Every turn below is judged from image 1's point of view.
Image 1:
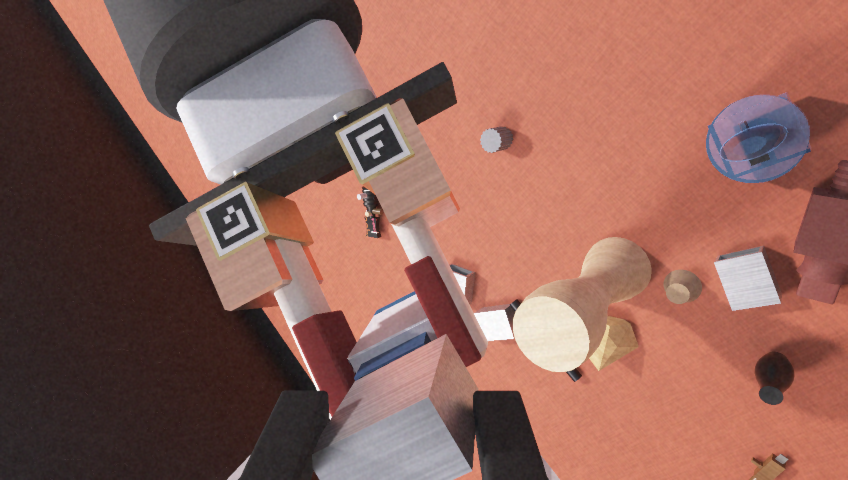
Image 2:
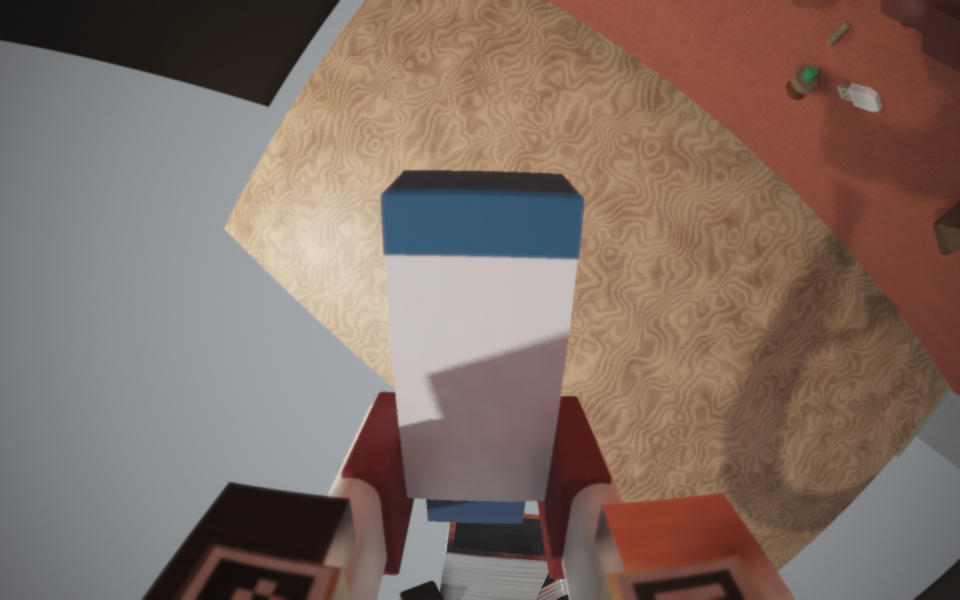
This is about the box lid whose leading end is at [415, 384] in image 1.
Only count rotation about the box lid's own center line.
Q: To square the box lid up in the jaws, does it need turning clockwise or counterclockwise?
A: Clockwise

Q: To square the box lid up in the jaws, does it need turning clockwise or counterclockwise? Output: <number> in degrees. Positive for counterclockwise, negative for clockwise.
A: -30
